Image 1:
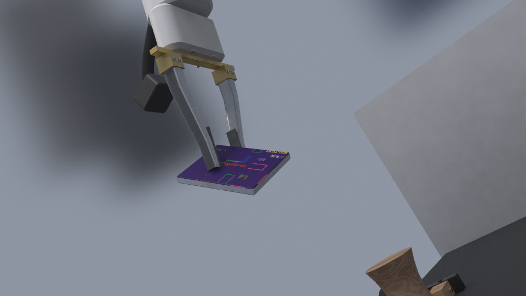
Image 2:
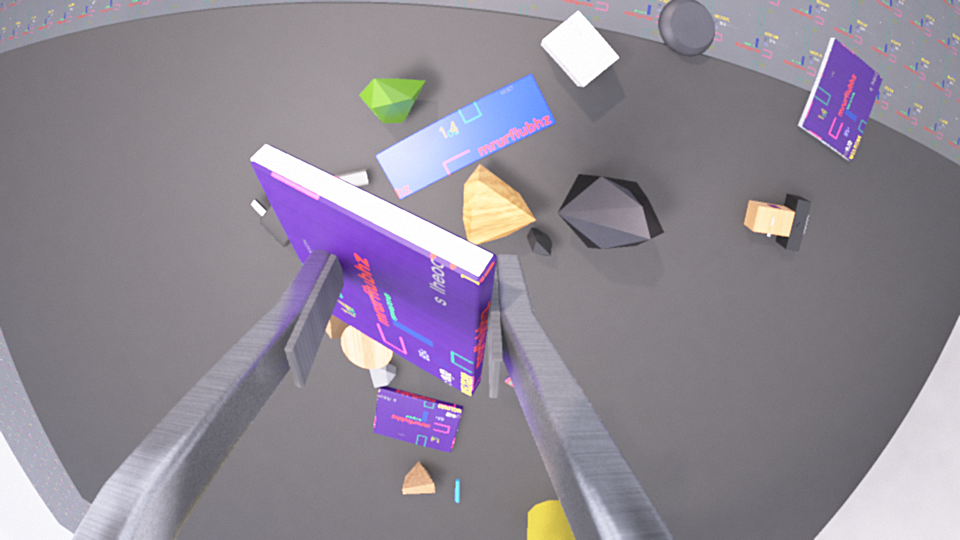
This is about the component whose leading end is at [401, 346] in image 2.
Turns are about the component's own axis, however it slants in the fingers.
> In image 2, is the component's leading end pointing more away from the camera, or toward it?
Away
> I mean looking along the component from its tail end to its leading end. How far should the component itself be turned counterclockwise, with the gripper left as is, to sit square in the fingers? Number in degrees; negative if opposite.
+29
